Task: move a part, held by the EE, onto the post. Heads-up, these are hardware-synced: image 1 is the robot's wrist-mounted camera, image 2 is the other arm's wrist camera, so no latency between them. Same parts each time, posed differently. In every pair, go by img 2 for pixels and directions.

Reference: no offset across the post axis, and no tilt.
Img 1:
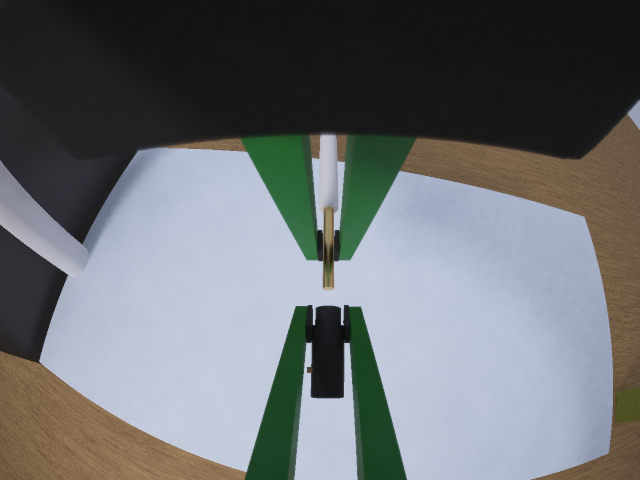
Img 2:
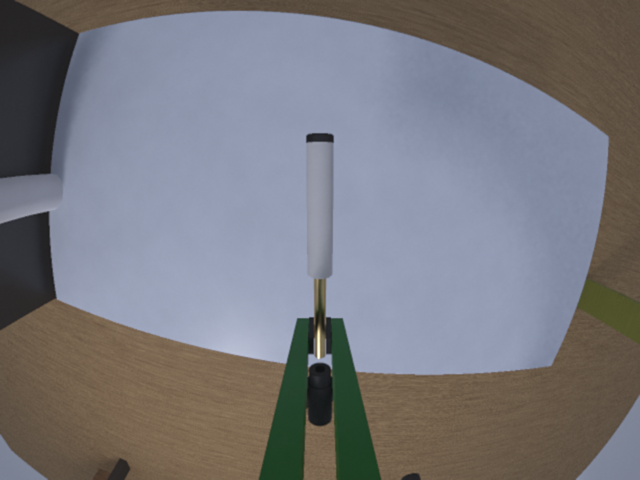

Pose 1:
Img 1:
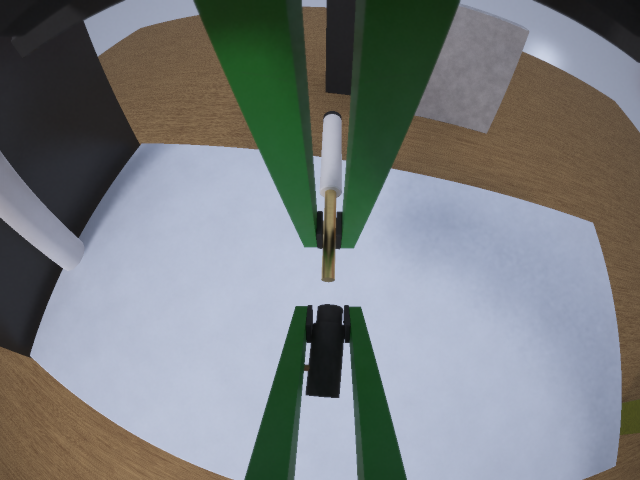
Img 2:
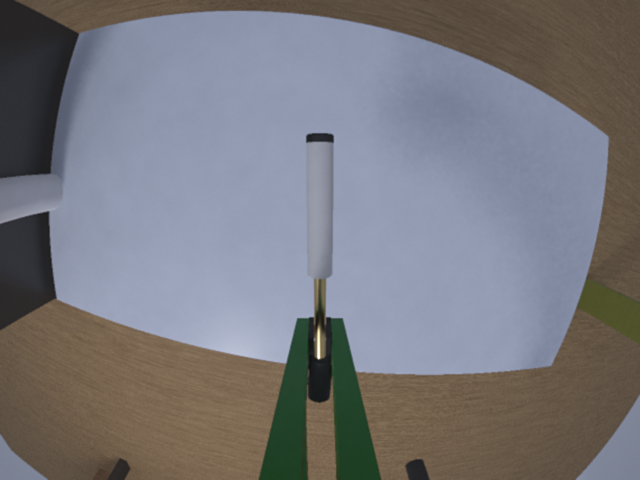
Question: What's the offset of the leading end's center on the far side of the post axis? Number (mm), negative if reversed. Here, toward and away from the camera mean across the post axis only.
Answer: +20
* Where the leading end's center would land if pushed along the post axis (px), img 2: (322, 334)

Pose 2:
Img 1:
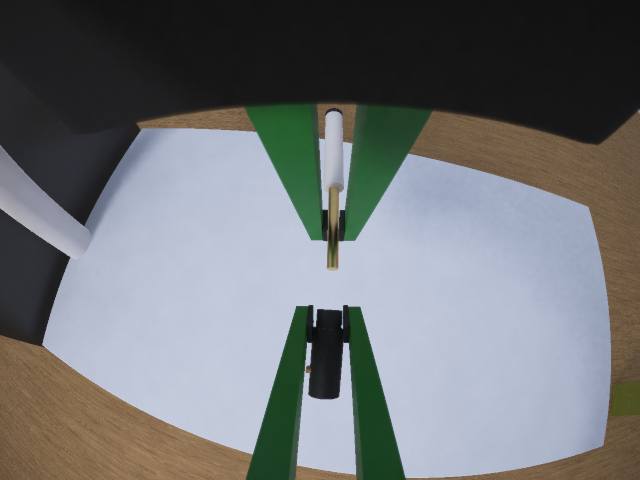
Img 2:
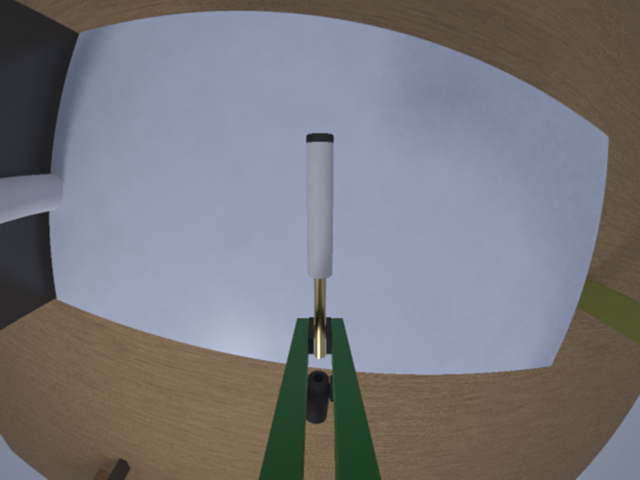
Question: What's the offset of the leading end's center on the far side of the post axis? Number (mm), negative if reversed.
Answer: +3
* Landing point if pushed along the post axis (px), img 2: (318, 351)

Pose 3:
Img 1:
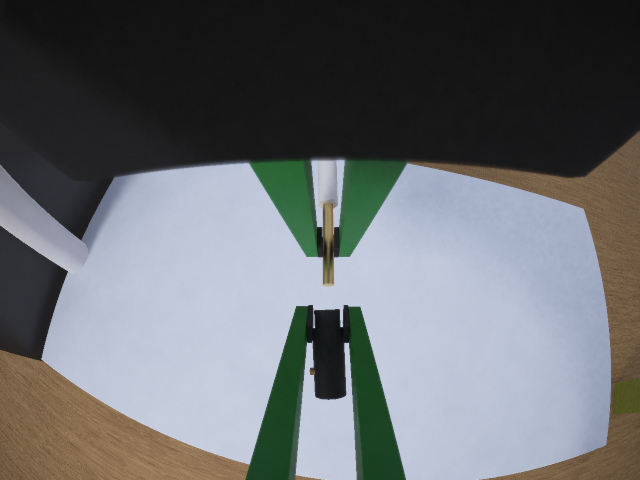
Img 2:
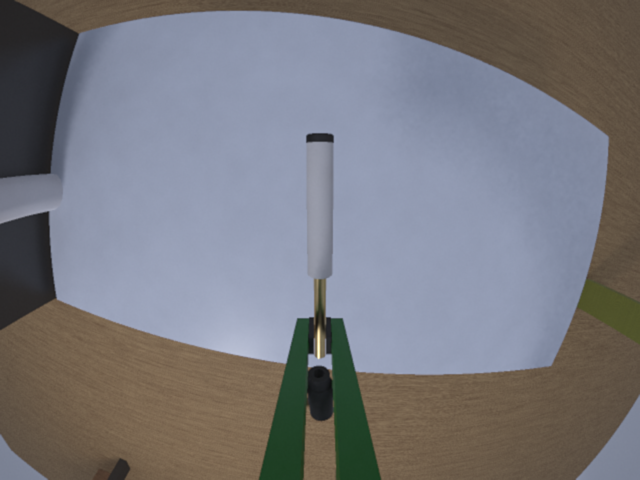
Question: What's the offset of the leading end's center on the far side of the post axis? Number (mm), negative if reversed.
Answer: -1
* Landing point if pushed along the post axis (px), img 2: (318, 356)

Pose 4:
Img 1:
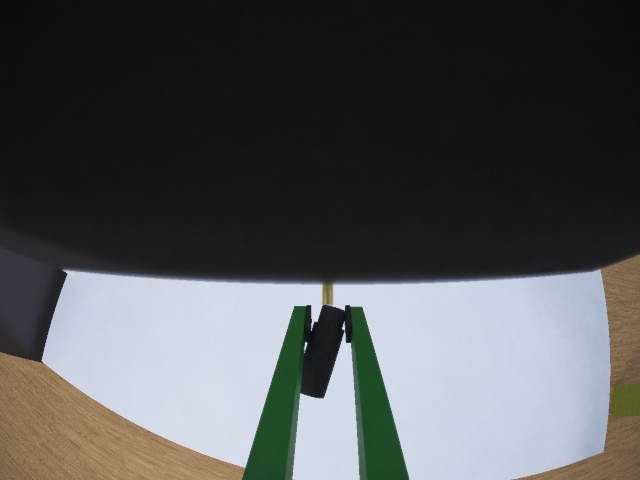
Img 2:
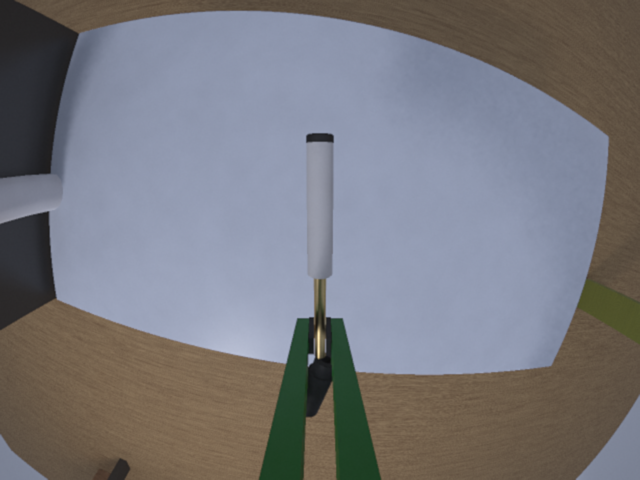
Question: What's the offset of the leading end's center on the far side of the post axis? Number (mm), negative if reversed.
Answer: -1
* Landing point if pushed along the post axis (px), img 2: (326, 356)
